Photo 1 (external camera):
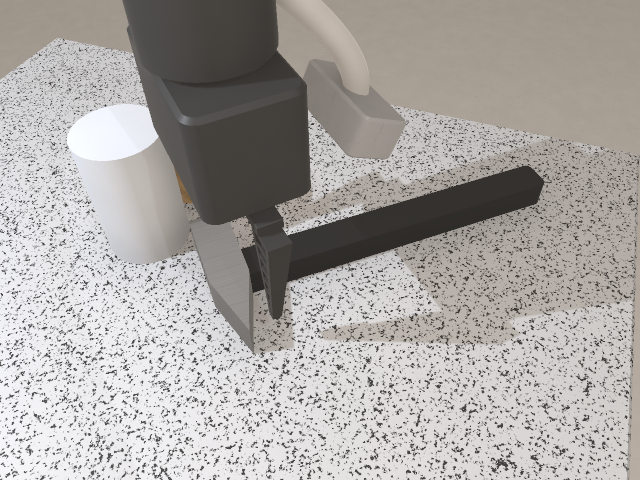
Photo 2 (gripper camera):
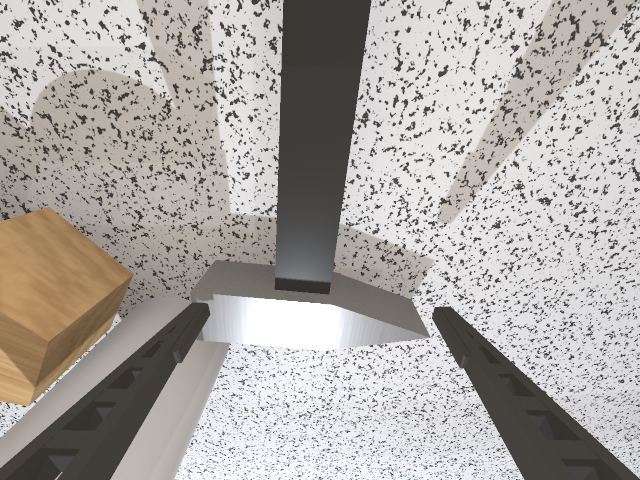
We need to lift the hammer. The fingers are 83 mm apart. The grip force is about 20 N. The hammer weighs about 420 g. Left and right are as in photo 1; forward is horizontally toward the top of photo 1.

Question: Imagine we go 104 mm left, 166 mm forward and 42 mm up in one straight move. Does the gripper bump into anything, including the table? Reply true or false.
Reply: true
